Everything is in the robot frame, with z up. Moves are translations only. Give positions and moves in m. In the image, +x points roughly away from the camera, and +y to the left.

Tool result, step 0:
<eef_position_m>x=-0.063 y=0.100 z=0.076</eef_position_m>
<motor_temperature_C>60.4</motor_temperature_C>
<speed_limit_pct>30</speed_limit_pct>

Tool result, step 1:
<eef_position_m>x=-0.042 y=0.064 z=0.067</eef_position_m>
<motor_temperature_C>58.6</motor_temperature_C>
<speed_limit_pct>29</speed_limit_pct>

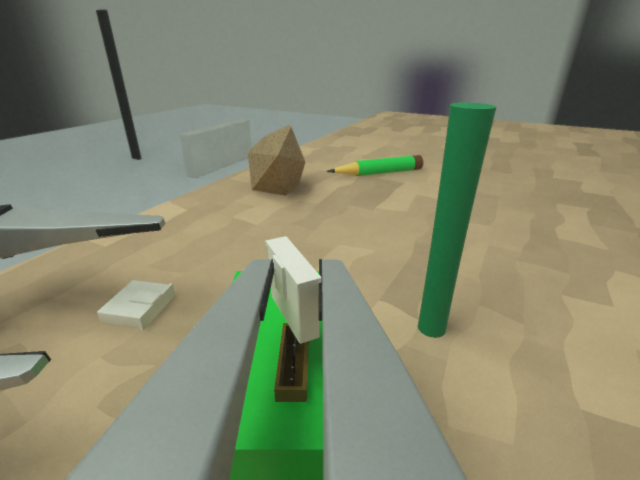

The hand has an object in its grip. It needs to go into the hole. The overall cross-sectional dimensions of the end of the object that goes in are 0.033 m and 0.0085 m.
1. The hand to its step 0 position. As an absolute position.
x=-0.063 y=0.100 z=0.076
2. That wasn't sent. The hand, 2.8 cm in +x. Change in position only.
x=0.028 y=0.000 z=0.000
